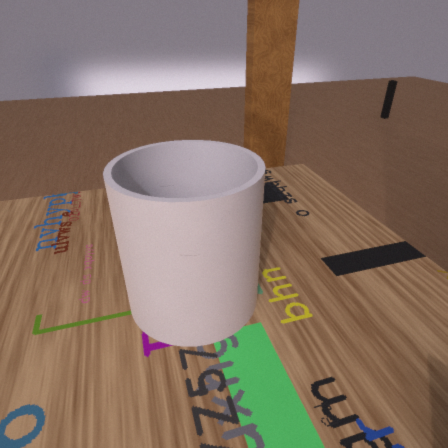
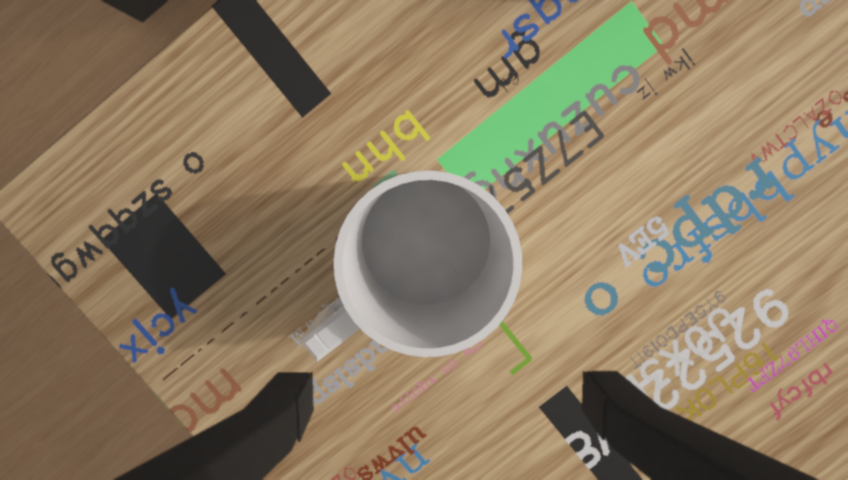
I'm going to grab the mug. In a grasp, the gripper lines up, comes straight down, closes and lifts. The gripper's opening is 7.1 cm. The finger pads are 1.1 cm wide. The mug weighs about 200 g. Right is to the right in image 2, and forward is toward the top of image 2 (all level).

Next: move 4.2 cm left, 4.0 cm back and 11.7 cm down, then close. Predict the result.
The fingers miss it, and close on air.

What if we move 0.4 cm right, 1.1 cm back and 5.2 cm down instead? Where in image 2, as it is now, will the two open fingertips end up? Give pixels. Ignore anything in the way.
[351, 367] and [551, 366]

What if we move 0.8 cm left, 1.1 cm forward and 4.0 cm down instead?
[310, 312] and [525, 312]

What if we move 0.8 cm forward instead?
[312, 360] and [582, 359]

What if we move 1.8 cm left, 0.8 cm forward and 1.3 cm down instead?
[258, 346] and [508, 345]
